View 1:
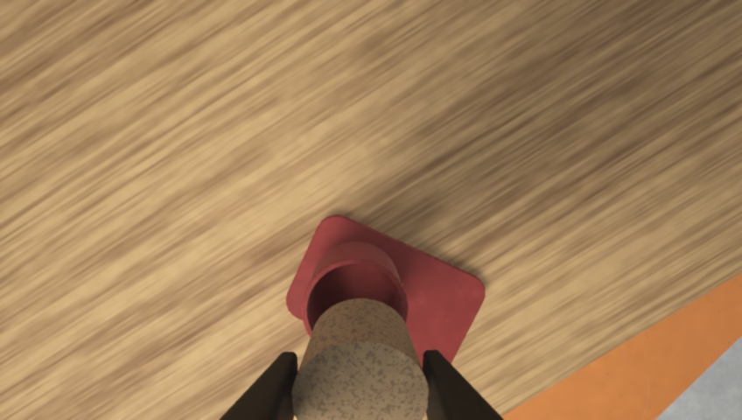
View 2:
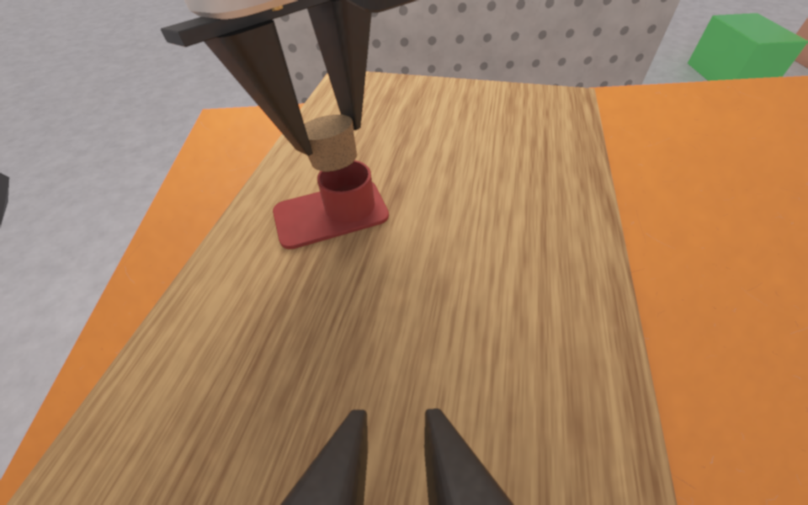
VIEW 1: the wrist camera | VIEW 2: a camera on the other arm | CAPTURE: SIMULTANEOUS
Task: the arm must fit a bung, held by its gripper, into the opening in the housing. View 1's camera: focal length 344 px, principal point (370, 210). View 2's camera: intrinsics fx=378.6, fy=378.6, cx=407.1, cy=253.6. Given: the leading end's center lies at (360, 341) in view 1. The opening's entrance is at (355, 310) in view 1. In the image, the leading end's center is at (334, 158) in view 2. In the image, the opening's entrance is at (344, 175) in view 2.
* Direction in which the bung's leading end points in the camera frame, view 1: [-0.03, -0.29, 0.96]
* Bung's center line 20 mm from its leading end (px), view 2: (325, 130)
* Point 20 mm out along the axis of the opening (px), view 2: (339, 150)
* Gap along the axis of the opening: 12.0 mm
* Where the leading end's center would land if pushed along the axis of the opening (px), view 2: (337, 173)
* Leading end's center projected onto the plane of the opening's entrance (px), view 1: (360, 324)
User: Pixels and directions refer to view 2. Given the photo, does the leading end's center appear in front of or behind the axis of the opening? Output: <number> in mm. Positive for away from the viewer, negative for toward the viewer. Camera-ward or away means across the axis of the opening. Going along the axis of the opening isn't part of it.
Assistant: 3.3
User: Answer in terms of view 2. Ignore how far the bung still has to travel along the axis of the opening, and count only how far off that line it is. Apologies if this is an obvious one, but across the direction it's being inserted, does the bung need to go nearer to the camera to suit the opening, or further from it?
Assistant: nearer
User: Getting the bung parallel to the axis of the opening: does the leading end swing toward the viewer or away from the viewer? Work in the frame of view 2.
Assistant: Away
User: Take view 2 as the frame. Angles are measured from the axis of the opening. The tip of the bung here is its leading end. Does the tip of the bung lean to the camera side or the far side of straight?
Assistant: It leans to the camera side, by 9°.
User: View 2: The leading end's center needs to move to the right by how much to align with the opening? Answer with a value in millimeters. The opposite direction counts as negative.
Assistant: 4.1
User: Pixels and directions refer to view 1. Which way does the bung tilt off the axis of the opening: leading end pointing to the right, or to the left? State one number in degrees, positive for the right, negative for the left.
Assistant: 1
